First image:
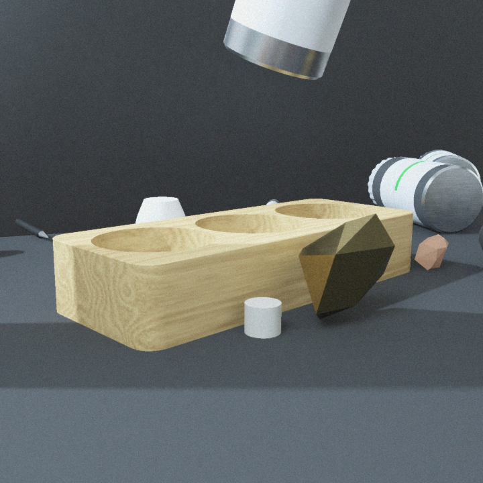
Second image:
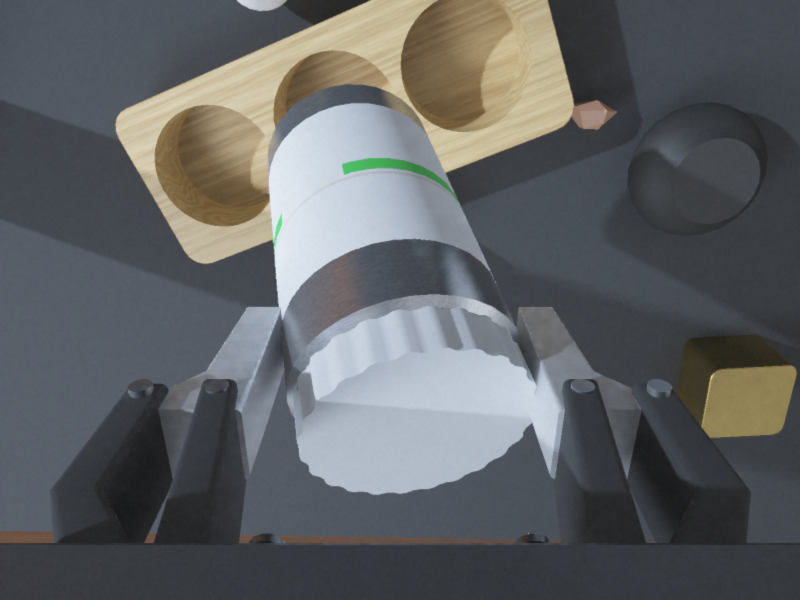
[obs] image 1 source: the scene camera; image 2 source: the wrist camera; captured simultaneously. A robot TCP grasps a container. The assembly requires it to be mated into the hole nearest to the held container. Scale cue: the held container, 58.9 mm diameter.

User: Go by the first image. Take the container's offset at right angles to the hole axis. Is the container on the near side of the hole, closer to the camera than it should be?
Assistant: No
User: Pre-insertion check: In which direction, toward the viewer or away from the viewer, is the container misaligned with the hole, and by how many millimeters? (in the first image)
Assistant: Away from the viewer, 5.1 mm
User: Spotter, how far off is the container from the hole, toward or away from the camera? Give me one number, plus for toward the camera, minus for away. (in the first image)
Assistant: -5.1 mm
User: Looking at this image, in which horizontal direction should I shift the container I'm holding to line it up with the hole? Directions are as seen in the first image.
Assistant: To the left.
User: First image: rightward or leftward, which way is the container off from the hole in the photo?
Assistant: rightward
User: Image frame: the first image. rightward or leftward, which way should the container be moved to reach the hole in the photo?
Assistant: leftward
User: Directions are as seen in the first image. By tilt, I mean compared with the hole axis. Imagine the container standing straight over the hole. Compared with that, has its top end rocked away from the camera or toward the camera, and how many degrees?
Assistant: Toward the camera, 13 degrees.
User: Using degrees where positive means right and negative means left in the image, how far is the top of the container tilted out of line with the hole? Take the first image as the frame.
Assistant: 18°
